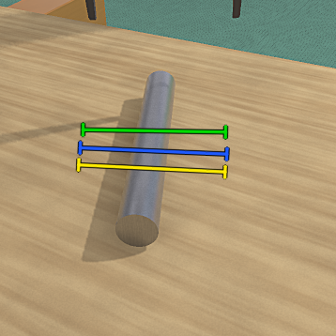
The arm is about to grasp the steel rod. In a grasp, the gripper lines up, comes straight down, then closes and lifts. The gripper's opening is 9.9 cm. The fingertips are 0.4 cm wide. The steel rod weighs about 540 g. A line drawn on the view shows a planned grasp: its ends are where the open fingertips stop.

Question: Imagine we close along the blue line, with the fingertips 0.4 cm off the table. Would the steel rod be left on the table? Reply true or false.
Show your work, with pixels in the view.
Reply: Open fingertips: (80, 147) and (226, 154)
Way in: clear.
The fingers overlap it by 1.9 cm from their tips.
Width at the pads: 2.2 cm
Once gripped, the pads press on it head-on.
Weight: about 540 g
Center of mass: (151, 143), 0.3 cm horizontally from the middle of where it's gripped
The pads can hold that.
Answer: false
